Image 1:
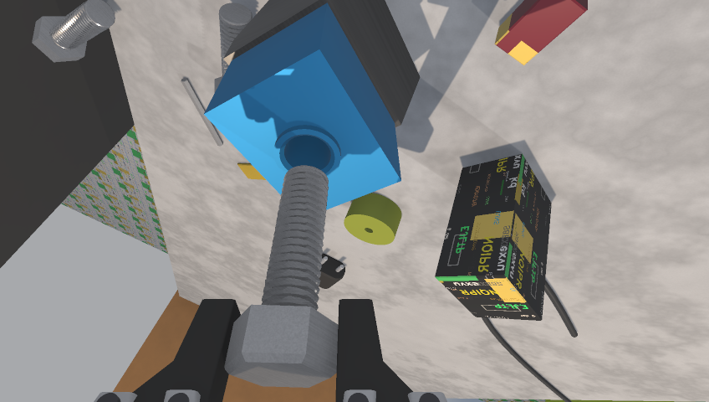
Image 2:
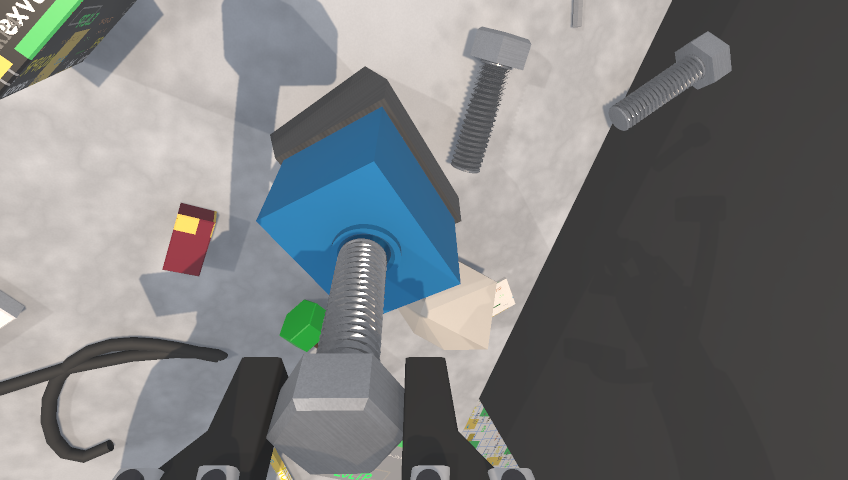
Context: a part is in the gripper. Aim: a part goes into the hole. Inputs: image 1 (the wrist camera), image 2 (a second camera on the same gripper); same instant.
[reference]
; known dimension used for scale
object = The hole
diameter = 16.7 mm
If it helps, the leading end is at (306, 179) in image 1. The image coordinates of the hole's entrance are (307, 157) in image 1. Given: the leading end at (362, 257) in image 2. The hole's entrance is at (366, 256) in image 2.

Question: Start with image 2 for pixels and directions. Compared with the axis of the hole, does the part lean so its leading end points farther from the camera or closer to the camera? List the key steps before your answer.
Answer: If it were straight, the part would be seen about 42° from end-on
It's seen about 36° from end-on
Its rear end leans 42 - 36 = 6° closer to the camera, so its leading end points farther from the camera
Answer: farther
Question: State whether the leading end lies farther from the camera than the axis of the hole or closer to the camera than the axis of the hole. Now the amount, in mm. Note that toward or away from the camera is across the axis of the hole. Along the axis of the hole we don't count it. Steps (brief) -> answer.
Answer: Image 2: leading end at (362, 257), hole at (366, 256)
Image 1: leading end at (306, 179), hole at (307, 157)
Let g be the gap along the axis, d the offset away from image 2's camera, and s the offset to the right in image 2
s ≈ -1.0 mm
In image 2 it looks 0.6 mm out along the axis: 0.67 g + 0.74 d = 0.6
In image 1 it looks 7.8 mm out along the axis: 0.63 g - 0.77 d + 0.01 s = 7.8
Solving: g = 6.4 mm, d = -4.9 mm
Answer: closer, 4.9 mm
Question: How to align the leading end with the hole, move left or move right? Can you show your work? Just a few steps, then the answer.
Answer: Leading end at (362, 257), hole at (366, 256)
Gap along the axis ≈ 6.4 mm
Pushed straight in, it lands at (364, 244)
Its miss has a component of 2.9 px left
Scale that way ≈ 3.01 px/mm
Offset = 2.9 / 3.01 = 1.0 mm
Answer: right
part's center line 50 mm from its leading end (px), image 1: (287, 317)
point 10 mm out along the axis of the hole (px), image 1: (304, 175)
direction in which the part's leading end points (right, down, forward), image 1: [0.02, -0.78, 0.63]
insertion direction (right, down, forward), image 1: [0.01, -0.71, 0.71]
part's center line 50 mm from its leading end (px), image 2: (343, 385)
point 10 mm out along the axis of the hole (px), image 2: (363, 276)
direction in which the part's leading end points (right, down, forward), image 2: [-0.02, -0.55, 0.83]
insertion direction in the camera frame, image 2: [-0.01, -0.64, 0.77]
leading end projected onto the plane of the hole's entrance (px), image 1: (308, 168)
